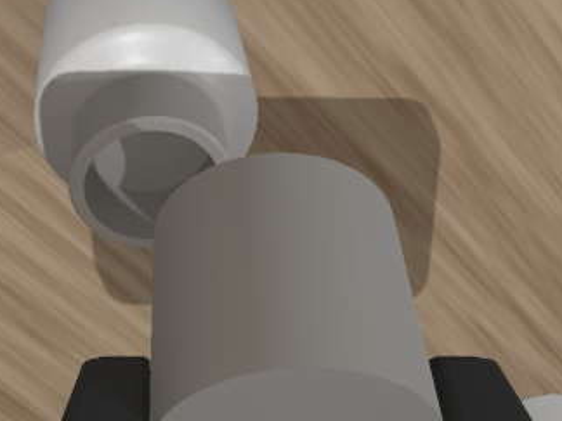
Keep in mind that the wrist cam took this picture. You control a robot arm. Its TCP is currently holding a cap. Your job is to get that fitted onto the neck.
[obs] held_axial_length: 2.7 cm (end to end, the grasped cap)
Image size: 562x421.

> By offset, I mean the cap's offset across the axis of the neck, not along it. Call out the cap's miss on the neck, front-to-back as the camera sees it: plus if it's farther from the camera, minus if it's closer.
-4.0 mm

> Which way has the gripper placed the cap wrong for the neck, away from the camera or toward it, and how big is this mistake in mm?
Toward the camera, 4.0 mm.

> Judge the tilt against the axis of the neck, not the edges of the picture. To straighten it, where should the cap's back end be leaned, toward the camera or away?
It should be leaned toward the camera.

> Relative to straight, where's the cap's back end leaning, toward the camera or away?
It's leaning away from the camera.
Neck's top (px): [152, 186]
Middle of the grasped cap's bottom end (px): [273, 235]
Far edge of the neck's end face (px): [163, 246]
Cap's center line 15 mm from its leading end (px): [284, 344]
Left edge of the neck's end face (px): [73, 199]
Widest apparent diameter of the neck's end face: 159 px
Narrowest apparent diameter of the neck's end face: 126 px
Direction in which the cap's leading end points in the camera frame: [-0.01, -0.60, 0.80]
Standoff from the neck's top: 17.8 mm
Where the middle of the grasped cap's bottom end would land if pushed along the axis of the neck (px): [252, 148]
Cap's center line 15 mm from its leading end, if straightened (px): [295, 329]
